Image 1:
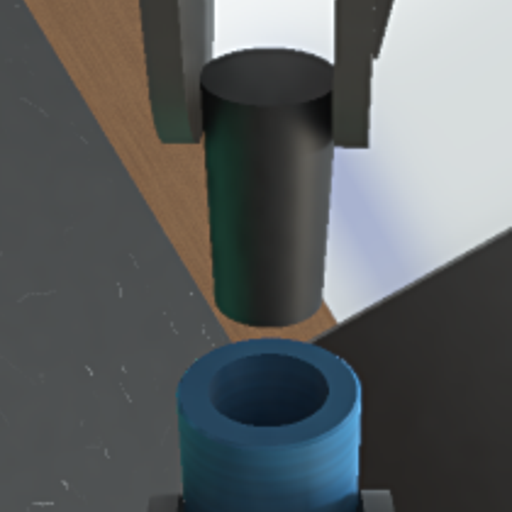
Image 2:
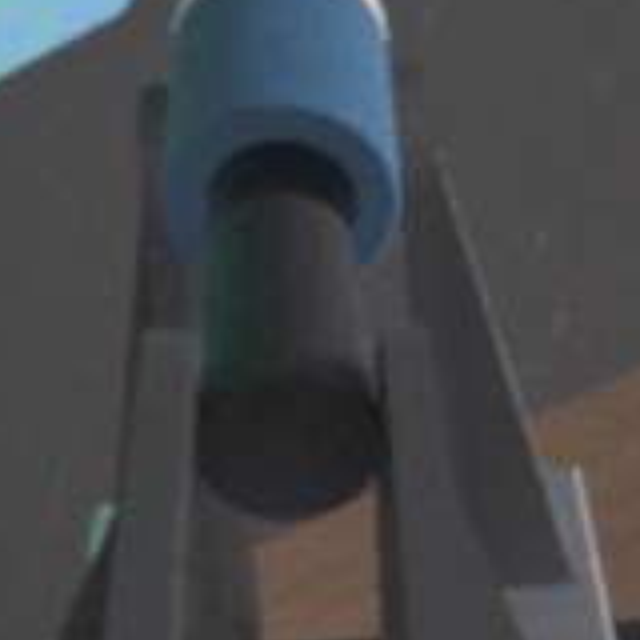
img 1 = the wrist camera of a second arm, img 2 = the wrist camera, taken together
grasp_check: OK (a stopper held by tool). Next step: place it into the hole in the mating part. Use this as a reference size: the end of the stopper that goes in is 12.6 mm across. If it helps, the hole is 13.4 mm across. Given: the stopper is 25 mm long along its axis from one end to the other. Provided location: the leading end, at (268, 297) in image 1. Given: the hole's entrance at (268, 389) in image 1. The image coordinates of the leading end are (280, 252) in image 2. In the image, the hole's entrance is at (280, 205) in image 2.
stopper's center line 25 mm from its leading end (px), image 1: (269, 77)
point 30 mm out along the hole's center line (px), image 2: (282, 426)
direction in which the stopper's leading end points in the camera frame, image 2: [0.00, -0.56, 0.83]
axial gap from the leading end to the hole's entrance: 10.6 mm
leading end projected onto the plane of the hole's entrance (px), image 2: (279, 182)
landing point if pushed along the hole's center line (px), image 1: (269, 376)
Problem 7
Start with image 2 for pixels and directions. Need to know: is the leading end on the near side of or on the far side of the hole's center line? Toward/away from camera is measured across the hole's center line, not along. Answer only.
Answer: near side
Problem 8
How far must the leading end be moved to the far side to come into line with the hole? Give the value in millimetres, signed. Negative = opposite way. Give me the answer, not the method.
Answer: +2.4
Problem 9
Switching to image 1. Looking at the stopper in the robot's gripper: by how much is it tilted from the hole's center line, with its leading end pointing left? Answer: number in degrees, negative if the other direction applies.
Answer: +1
